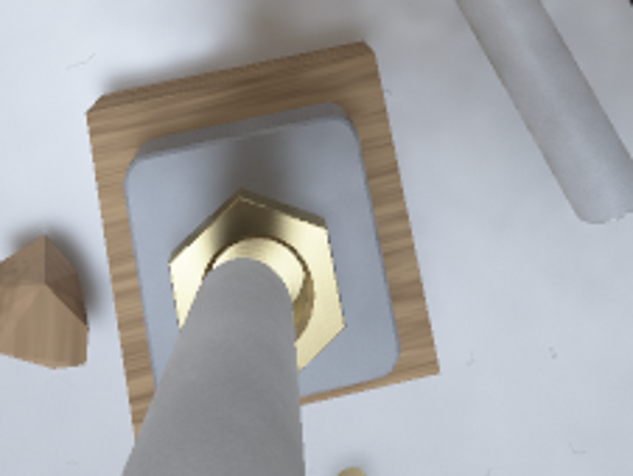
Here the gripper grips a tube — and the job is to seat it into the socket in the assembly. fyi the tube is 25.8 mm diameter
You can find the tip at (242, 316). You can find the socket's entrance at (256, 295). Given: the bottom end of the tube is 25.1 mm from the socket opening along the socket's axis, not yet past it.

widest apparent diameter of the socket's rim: 110 px
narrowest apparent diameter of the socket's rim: 100 px
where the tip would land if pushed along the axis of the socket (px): (243, 272)
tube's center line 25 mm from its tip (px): (237, 346)
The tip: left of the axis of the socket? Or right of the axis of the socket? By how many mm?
3.8 mm left
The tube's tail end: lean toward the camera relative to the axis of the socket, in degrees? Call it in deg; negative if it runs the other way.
12
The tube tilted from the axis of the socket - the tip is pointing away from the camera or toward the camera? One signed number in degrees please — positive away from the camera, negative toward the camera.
12
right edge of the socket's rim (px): (307, 295)
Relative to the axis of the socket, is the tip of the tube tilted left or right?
right
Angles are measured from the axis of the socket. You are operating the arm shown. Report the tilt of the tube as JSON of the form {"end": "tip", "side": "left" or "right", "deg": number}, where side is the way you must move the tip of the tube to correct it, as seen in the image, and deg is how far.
{"end": "tip", "side": "left", "deg": 2}
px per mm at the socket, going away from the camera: 3.9
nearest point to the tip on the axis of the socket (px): (257, 342)
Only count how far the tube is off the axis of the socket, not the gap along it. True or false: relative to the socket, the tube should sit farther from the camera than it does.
True
